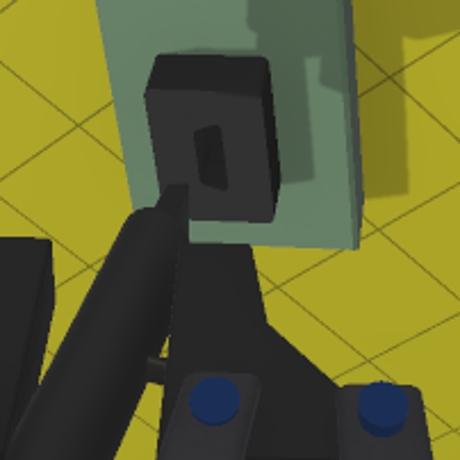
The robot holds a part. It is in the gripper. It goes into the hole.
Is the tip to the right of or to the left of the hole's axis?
Left

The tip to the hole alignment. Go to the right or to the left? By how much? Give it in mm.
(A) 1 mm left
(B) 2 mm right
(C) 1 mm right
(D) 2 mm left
B

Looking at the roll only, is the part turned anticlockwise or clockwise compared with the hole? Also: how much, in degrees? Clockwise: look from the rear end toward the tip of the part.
7° clockwise

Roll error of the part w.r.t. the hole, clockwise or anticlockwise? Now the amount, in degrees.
7° clockwise

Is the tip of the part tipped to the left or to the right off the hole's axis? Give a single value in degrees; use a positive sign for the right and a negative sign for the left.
9

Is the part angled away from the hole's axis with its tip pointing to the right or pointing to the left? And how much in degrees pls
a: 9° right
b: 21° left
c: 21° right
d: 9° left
a

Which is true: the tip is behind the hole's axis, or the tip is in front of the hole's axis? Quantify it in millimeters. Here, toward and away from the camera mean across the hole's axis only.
7 mm in front

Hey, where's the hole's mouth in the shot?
[210, 158]

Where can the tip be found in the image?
[177, 212]

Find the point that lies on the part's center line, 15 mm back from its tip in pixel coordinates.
[126, 320]

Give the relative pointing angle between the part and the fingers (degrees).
15

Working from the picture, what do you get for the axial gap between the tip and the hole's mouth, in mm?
15

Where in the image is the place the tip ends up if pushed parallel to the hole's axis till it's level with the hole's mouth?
[202, 116]
